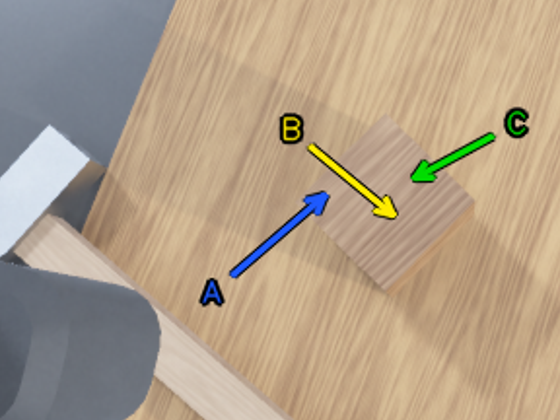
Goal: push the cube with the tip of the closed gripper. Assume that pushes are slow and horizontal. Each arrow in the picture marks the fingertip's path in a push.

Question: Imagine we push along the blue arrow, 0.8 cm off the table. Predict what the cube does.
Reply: It slides, and turns clockwise by about 25° (seen from above).
